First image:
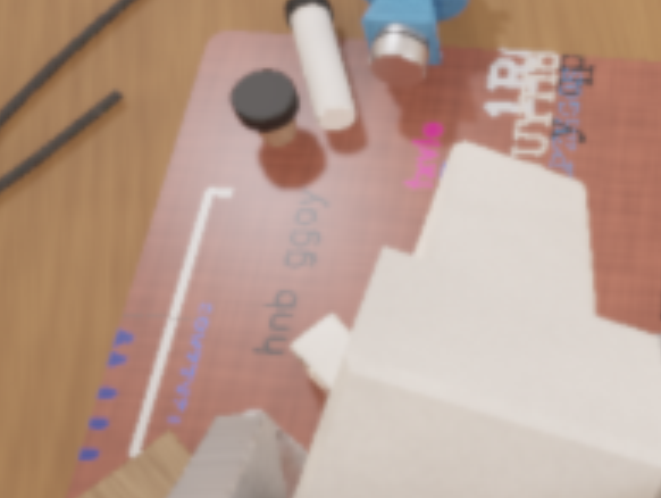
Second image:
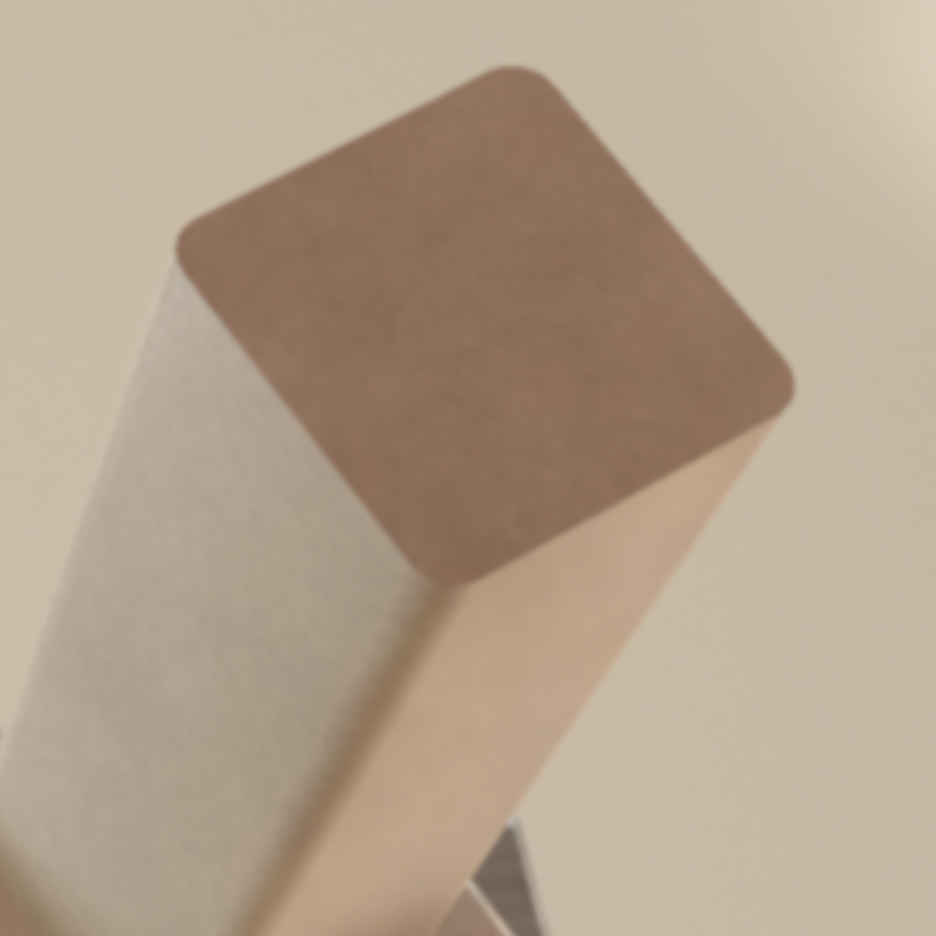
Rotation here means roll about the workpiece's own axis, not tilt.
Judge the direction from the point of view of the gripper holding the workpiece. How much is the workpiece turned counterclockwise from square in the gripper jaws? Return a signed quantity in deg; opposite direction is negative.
-24

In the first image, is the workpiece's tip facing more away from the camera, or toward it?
away

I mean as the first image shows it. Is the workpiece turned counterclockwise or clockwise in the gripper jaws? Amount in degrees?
24° clockwise
